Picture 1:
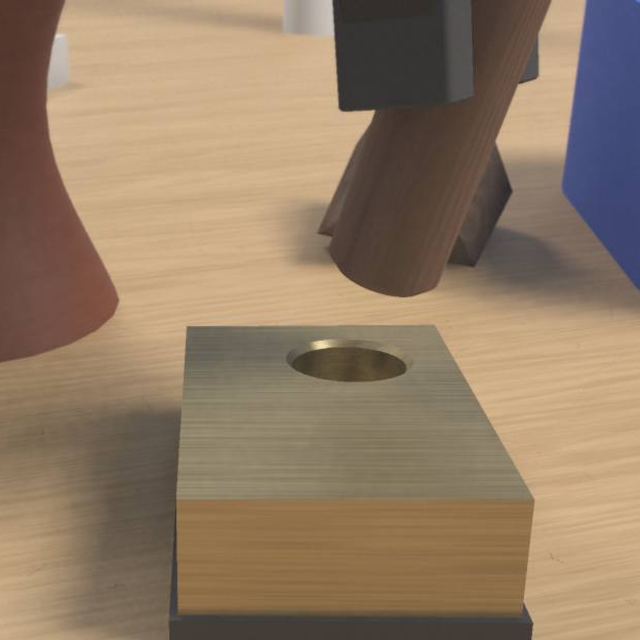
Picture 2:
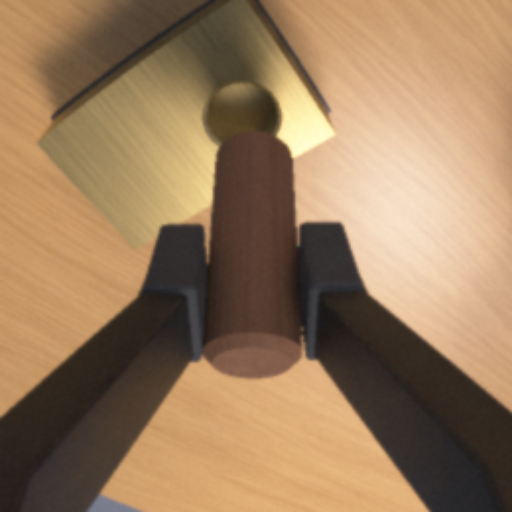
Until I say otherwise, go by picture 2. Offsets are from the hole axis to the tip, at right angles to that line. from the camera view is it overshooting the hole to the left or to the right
to the right
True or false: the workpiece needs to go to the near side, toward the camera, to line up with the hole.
True
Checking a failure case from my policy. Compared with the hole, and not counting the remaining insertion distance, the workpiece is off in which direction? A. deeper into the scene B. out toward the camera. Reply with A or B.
A
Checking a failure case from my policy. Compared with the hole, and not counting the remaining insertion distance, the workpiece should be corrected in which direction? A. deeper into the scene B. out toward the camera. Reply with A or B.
B
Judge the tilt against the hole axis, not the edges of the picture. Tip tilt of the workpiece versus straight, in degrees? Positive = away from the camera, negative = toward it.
-18°
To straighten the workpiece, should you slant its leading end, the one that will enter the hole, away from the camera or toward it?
away
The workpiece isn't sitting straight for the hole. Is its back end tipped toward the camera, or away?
Away
